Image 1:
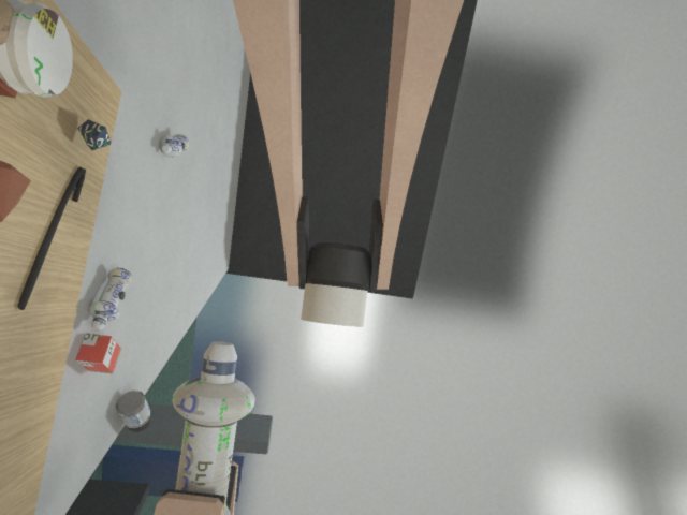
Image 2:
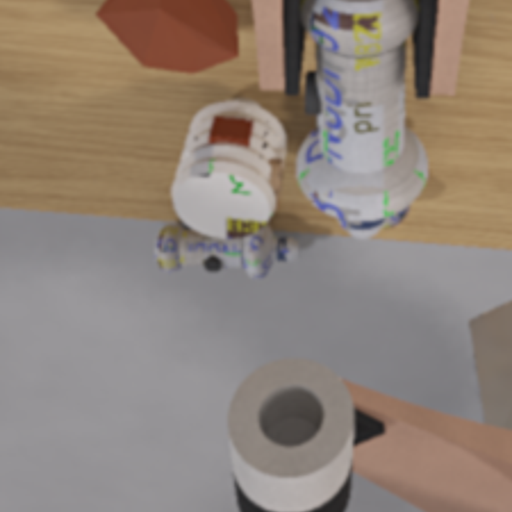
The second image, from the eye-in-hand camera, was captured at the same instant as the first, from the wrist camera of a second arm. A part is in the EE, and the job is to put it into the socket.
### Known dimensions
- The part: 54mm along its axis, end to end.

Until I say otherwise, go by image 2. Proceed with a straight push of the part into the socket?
No. Swing the part's tail end 2° right, pivoting on its tip. Move the part 12 mm left and 30 mm closer to the camera. Then push it straight in.
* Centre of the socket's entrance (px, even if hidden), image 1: x=332, y=322
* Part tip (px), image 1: x=222, y=343
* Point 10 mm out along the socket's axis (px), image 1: x=328, y=355
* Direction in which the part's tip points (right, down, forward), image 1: [0.12, -0.99, 0.06]
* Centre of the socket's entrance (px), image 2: x=291, y=414
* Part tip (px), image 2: x=363, y=226
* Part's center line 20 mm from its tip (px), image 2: x=361, y=145
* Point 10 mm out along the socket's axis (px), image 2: x=289, y=378
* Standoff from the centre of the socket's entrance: 9 mm
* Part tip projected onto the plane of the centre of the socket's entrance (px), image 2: x=361, y=256
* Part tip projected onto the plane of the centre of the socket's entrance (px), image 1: x=226, y=312
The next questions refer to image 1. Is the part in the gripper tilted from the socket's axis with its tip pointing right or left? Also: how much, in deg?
0°
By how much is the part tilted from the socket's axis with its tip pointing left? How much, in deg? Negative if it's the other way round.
0
